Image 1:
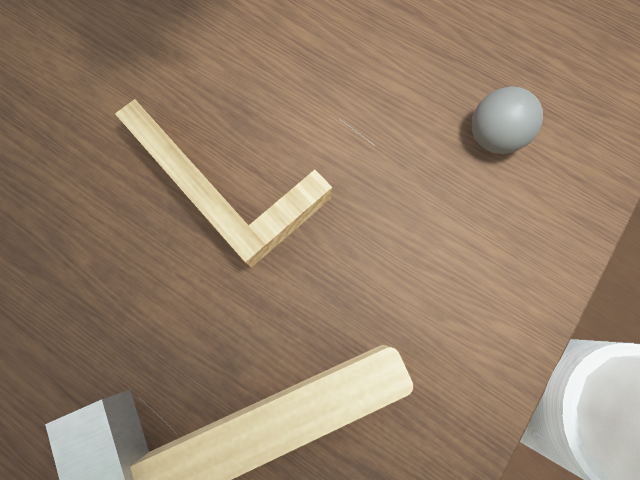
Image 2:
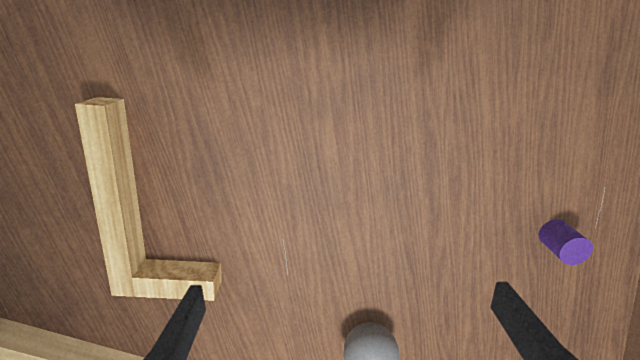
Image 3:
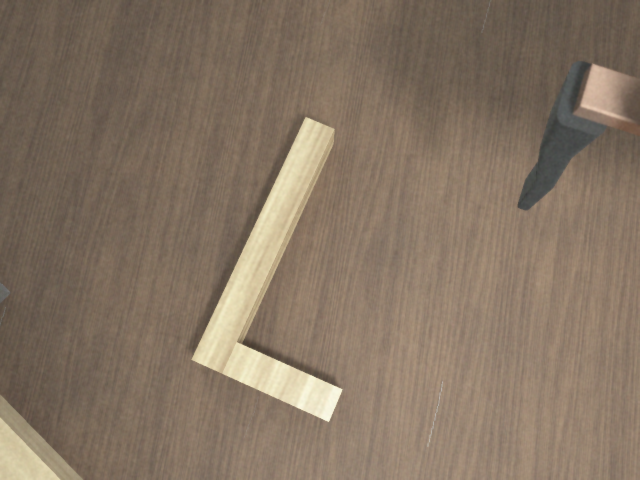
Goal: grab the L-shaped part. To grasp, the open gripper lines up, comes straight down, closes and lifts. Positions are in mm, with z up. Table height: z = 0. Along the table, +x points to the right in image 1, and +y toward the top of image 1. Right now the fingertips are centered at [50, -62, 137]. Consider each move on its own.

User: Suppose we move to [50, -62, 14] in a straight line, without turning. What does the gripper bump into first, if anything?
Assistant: Nothing

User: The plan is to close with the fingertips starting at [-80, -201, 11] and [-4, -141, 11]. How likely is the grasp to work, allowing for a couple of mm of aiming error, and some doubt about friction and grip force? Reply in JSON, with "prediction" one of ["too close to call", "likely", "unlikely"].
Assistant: {"prediction": "likely"}

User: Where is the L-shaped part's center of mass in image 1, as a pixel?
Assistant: [221, 191]

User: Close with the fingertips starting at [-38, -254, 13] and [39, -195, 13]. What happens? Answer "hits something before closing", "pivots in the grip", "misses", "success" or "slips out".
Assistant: hits something before closing

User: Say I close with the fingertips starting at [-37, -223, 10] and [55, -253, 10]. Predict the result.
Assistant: A finger catches its edge, and pushes it aside.

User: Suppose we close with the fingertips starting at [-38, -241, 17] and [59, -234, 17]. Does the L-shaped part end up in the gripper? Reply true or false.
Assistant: false

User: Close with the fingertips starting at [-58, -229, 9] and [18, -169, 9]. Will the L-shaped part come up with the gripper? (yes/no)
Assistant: yes

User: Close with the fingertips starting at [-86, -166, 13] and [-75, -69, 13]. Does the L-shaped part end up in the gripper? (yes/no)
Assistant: no

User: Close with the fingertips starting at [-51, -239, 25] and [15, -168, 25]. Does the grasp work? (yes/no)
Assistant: no

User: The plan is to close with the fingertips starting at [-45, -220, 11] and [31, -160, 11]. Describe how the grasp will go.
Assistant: It's held firmly, and lifts cleanly.

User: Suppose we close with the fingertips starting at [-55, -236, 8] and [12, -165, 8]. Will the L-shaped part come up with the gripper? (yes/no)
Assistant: yes

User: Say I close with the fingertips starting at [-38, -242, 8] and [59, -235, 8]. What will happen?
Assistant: It slips out as the fingers close.

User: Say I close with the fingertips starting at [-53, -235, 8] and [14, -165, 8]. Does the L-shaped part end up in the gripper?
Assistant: Yes.

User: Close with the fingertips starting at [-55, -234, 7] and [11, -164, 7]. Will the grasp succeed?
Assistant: Yes.
